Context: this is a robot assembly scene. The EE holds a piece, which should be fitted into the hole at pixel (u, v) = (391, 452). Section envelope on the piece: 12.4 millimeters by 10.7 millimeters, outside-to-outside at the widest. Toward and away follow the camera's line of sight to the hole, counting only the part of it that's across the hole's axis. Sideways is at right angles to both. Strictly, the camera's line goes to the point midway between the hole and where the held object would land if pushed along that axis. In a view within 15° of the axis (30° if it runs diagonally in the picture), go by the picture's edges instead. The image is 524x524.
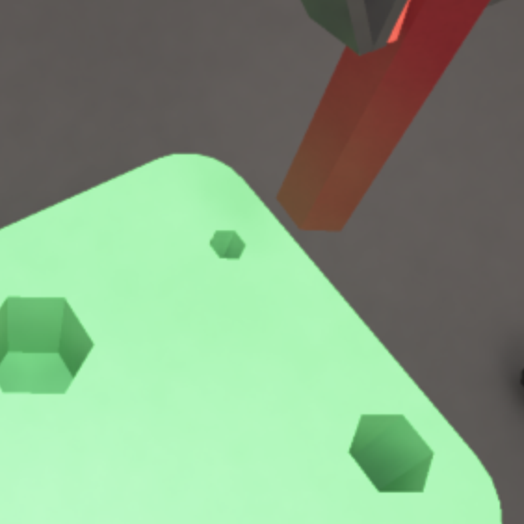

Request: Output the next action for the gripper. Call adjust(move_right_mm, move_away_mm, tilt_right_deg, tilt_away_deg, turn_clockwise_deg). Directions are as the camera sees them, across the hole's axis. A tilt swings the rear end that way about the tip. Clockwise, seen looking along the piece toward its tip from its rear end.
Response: adjust(32.4, -10.0, -1, 5, -3)
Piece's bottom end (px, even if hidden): (314, 202)
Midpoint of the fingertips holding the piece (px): (409, 7)
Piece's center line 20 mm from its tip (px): (356, 126)
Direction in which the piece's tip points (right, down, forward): [-0.03, 0.52, 0.85]
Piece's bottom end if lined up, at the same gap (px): (471, 391)
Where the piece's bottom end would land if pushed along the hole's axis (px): (267, 285)
